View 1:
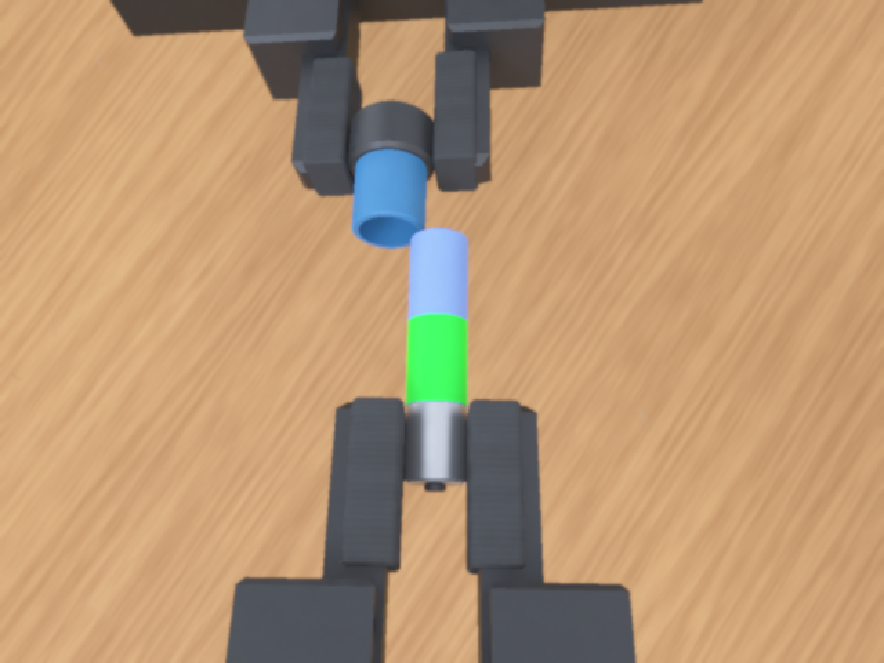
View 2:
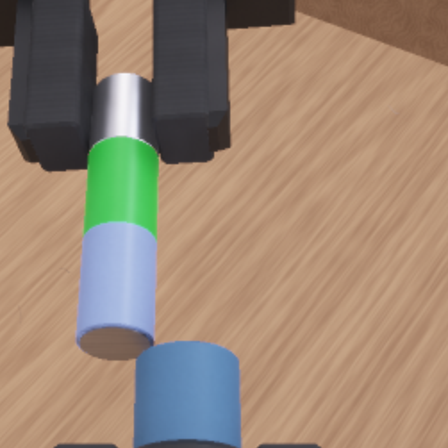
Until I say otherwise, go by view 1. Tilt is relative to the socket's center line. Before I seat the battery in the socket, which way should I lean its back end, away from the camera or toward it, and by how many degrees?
Toward the camera, by 3 degrees.
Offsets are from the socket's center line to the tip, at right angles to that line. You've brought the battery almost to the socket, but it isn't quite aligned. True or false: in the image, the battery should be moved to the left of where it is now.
True
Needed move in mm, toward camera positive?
-2 mm
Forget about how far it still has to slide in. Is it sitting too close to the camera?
Yes
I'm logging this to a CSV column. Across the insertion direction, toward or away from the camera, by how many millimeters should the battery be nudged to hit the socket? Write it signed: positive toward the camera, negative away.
-2
